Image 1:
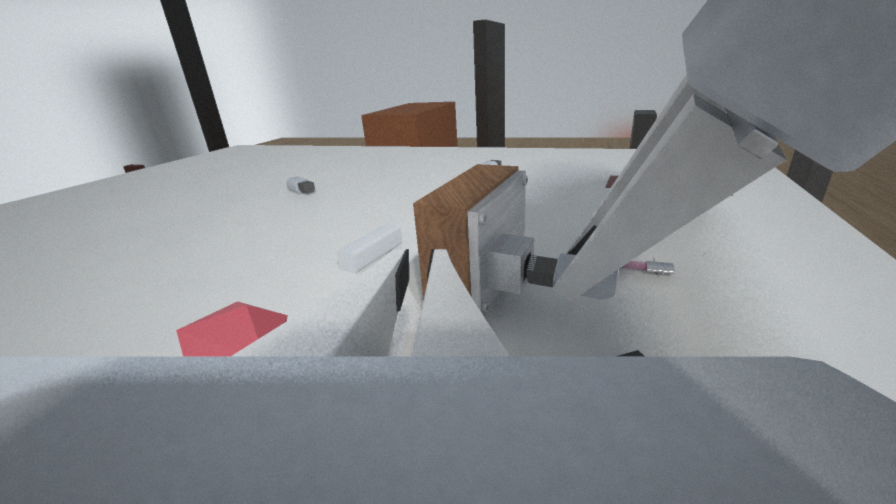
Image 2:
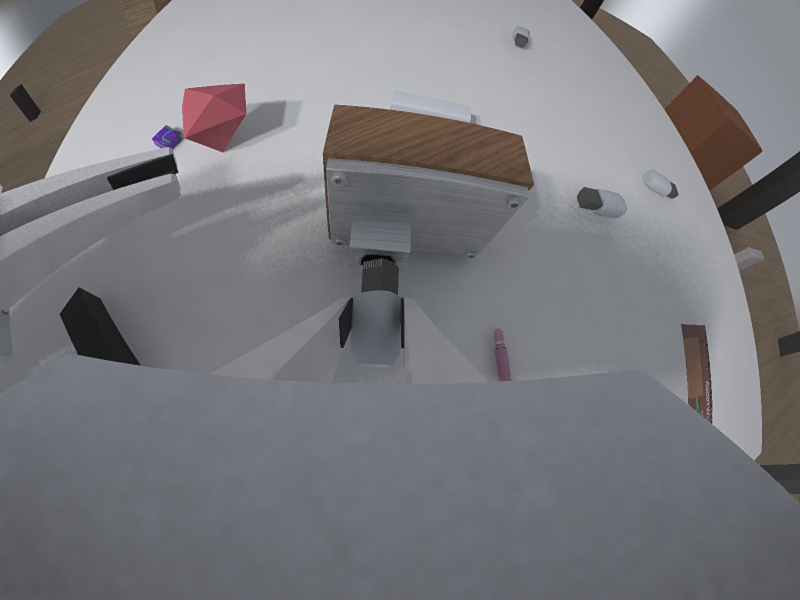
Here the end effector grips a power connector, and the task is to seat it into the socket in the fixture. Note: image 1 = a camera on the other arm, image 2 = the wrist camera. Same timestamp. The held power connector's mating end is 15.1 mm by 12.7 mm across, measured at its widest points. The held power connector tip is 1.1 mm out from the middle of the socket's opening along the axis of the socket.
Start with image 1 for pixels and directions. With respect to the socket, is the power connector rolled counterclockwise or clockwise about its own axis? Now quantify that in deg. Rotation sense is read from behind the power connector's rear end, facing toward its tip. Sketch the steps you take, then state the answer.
Across its tip, its midline runs from (526, 278) to (532, 256)
Matched to the socket, that would run from (526, 273) to (533, 262)
So it's rolled about 34° counterclockwise
Answer: counterclockwise, 34°
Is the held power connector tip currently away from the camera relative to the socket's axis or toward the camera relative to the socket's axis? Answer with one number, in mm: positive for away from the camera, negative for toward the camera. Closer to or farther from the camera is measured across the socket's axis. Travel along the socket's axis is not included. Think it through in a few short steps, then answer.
Image 1: tip at (529, 267), socket at (527, 265)
Image 2: tip at (379, 264), socket at (377, 260)
Let g be the gap along the axis, d the offset away from image 1's camera, and s the offset downward in image 1
s ≈ 1.0 mm
In image 1 it looks 1.5 mm out along the axis: 0.97 g + 0.24 d = 1.5
In image 2 it looks 1.0 mm across the axis (right is positive): 0.84 d - 0.54 s = 1.0
Solving: g = 1.1 mm, d = 1.8 mm
Answer: 1.8
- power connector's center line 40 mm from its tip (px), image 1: (599, 278)
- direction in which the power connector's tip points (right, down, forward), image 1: [-0.89, -0.14, 0.43]
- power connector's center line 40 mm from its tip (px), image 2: (375, 346)
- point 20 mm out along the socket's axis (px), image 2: (375, 300)
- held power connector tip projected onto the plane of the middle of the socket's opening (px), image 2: (379, 262)
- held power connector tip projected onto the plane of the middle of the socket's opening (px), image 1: (528, 267)
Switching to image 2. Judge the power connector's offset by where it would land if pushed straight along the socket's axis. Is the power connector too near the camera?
No
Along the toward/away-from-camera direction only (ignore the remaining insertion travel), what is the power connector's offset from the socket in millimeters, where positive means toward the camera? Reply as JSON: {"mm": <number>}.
{"mm": -1.9}
